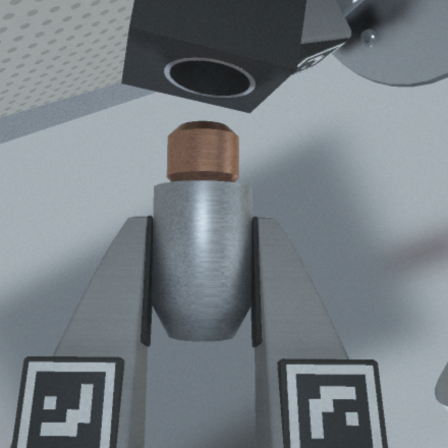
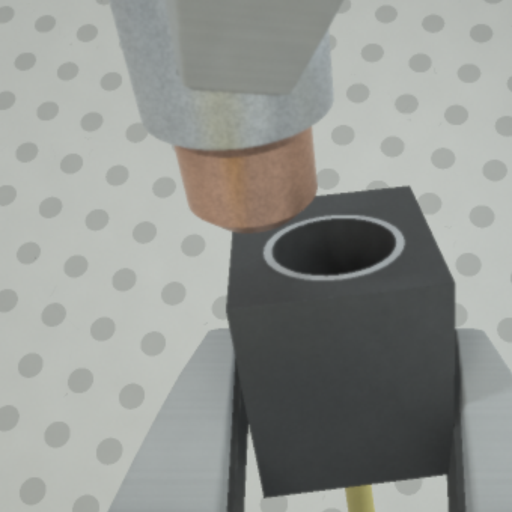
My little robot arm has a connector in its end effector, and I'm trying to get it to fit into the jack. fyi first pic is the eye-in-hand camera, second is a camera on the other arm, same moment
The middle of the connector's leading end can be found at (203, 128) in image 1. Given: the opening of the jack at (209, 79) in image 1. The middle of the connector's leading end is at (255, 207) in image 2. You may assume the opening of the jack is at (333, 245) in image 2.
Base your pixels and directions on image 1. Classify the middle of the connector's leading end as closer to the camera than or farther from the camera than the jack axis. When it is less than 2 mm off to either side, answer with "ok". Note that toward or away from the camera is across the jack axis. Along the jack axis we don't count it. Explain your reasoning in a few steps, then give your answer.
Image 1: leading end at (203, 128), jack at (209, 79)
Image 2: leading end at (255, 207), jack at (333, 245)
Let g be the gap along the axis, d the offset away from image 1's camera, and s the offset to the right in image 1
s ≈ 0.4 mm
In image 1 it looks 10.9 mm out along the axis: 0.92 g + 0.39 d = 10.9
In image 2 it looks -9.6 mm across the axis (right is positive): -0.98 d + 0.21 s = -9.6
Solving: g = 7.7 mm, d = 9.9 mm
=> Farther
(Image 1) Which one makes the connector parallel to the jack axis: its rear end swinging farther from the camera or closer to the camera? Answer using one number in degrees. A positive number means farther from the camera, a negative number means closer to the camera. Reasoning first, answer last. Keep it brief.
If it were straight, the connector would be seen about 73° from end-on
It's seen about 74° from end-on
Its rear end leans 74 - 73 = 1° farther from the camera, so its leading end points closer to the camera
=> -1
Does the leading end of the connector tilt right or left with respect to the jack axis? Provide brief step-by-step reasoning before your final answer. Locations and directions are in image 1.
Leading end at (203, 128)
30 mm back along its center line: (202, 259)
If it were straight, that would be at (182, 258)
The difference has a component of 19.8 px right
At about 4.53 px/mm, that's 19.8 / 4.53 = 4.4 mm
Its rear end leans asin(4.4 / 30) = 8° that way, so its leading end points left
=> Left
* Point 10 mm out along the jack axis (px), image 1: (202, 124)
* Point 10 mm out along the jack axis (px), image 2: (327, 176)
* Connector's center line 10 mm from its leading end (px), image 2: (243, 135)
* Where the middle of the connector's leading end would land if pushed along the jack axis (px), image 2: (263, 260)
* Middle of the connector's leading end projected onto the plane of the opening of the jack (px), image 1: (208, 96)
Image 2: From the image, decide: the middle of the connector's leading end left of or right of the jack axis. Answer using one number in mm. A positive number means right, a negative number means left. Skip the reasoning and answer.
-9.7
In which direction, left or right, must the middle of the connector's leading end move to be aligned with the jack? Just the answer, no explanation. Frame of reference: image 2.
Right
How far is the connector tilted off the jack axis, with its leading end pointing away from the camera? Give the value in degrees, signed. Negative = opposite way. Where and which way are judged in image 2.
8
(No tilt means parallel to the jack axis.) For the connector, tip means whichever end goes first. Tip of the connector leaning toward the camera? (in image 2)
No
